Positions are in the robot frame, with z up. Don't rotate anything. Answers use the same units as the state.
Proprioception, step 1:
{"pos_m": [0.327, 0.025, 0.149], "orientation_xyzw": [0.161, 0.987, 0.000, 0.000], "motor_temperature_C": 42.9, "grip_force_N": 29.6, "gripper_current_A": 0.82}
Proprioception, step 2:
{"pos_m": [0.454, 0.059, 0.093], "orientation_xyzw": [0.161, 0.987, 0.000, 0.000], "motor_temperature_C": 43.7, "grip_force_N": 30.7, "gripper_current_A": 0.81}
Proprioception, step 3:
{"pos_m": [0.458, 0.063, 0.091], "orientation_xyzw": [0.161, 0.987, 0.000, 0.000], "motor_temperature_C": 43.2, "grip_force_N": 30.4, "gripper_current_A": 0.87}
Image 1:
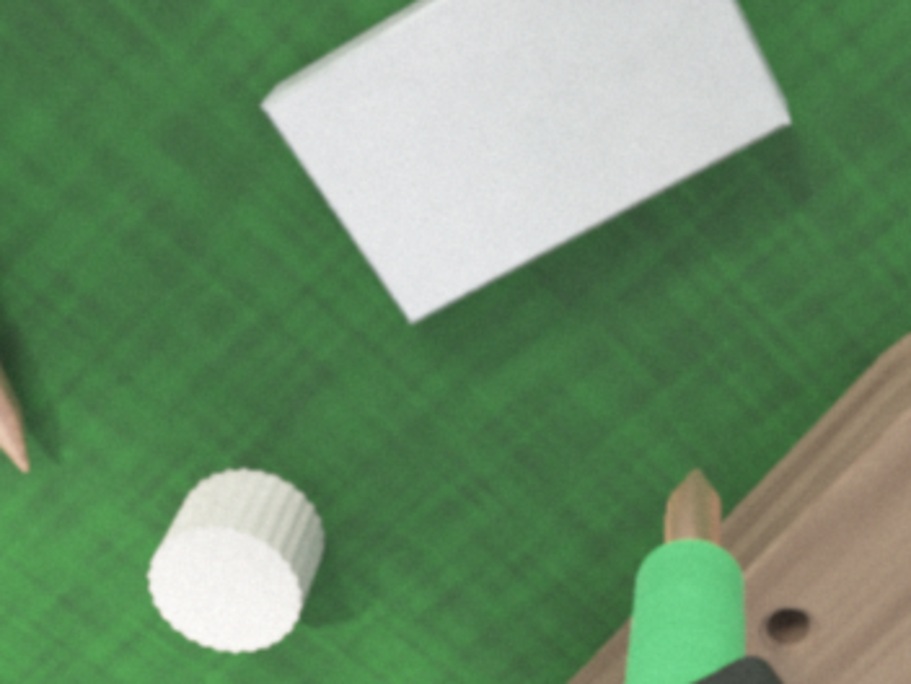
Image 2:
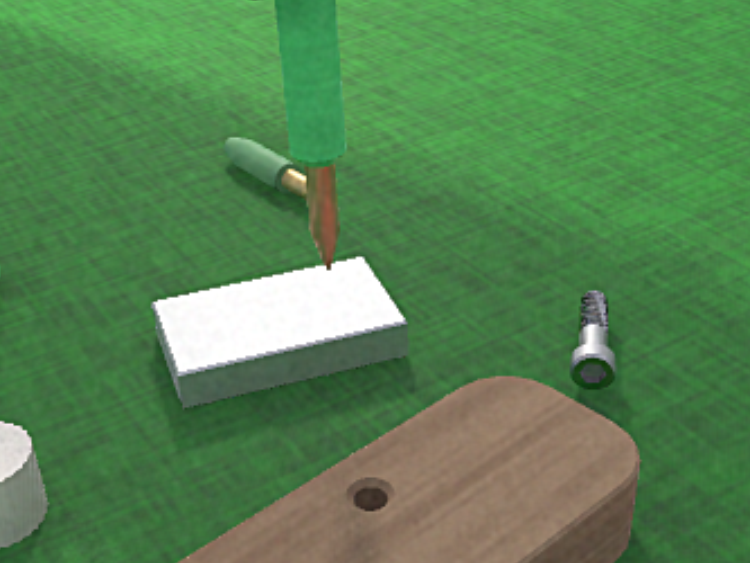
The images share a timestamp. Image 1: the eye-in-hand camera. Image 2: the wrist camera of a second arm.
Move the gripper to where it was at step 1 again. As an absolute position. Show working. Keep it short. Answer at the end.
Now at [0.458, 0.063, 0.091]
Move by [-0.131, -0.038, 0.058]
x: 0.458 - 0.131 = 0.327
y: 0.063 - 0.038 = 0.025
z: 0.091 + 0.058 = 0.149
Answer: [0.327, 0.025, 0.149]
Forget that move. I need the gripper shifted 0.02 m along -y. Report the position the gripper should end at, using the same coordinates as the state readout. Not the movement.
[0.458, 0.043, 0.091]
